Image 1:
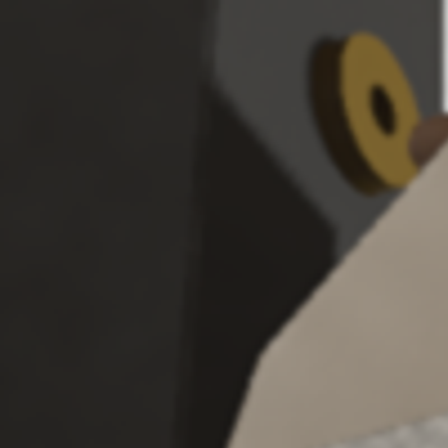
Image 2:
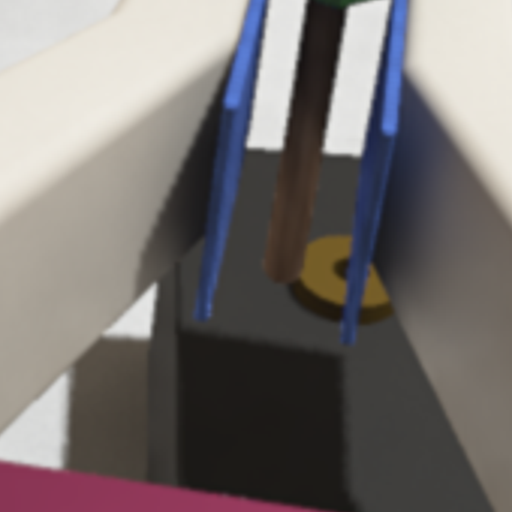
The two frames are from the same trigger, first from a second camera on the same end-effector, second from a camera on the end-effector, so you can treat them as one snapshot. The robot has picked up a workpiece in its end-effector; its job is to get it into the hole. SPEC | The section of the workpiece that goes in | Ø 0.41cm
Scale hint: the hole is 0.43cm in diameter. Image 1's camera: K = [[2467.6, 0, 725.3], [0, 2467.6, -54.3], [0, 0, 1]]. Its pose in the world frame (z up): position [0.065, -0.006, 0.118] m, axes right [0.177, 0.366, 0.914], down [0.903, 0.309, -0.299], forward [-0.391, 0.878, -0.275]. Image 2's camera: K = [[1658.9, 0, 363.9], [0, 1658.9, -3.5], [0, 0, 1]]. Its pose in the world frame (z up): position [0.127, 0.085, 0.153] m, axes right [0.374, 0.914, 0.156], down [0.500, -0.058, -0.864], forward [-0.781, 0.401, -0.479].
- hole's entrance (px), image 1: (382, 109)
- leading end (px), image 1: (411, 152)
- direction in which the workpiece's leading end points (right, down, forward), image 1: [-0.91, 0.28, 0.30]
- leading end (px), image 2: (281, 279)
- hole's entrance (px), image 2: (351, 270)
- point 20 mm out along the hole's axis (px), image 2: (379, 122)
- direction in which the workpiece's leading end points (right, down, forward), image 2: [-0.15, 0.85, 0.51]
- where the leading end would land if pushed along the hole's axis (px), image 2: (270, 340)
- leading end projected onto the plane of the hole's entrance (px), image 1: (310, 184)

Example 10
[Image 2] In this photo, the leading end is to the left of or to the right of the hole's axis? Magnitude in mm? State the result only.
left, 7.2 mm

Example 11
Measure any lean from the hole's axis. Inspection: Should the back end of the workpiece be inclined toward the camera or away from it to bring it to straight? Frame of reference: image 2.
The back end should be inclined 2° away from the camera.

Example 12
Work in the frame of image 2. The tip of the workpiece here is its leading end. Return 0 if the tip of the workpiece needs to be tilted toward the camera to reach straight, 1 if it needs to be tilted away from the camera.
0

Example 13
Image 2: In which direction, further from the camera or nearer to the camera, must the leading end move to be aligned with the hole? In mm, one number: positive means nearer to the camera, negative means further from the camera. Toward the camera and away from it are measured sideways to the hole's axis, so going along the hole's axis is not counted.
-14.1

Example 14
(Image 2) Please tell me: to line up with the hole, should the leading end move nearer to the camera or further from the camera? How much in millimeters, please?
further, 14.1 mm
